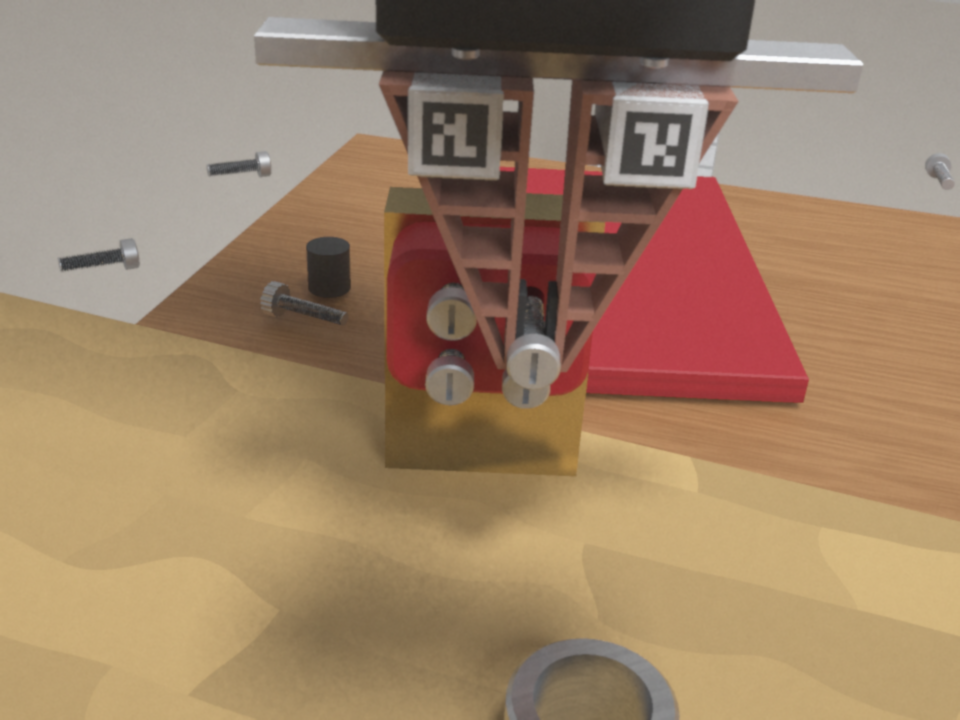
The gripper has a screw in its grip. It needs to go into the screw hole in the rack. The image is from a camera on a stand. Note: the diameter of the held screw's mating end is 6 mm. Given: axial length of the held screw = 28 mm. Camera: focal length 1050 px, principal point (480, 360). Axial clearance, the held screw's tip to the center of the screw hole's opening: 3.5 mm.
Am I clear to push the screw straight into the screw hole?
Yes. It's lined up and straight, so guide it straight in.
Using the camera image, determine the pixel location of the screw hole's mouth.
(530, 298)
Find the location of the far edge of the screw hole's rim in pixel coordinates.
(531, 311)
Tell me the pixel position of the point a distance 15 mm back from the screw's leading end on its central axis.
(532, 338)
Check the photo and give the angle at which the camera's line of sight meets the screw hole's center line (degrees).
28
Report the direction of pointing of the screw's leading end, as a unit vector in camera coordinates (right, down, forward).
[0.02, -0.52, 0.85]
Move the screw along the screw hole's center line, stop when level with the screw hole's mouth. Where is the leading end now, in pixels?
(530, 299)
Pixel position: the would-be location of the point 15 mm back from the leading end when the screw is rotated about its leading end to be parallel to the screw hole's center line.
(532, 338)
